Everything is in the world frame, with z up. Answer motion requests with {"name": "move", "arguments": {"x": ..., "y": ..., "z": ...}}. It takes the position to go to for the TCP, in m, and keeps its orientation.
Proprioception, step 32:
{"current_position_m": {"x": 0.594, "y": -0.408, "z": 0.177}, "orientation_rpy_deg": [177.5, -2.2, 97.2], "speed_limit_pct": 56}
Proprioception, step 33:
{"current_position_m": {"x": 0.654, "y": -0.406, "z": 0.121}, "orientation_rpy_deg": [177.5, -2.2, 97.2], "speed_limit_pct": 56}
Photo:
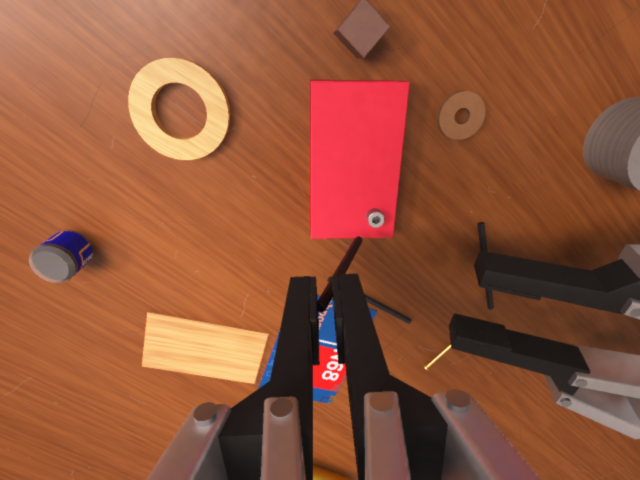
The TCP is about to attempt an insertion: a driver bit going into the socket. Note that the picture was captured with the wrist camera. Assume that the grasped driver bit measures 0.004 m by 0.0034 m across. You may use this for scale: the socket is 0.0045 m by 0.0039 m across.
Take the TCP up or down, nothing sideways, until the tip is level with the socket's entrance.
{"name": "move", "arguments": {"x": 0.654, "y": -0.406, "z": 0.113}}

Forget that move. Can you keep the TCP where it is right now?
{"name": "move", "arguments": {"x": 0.654, "y": -0.406, "z": 0.121}}
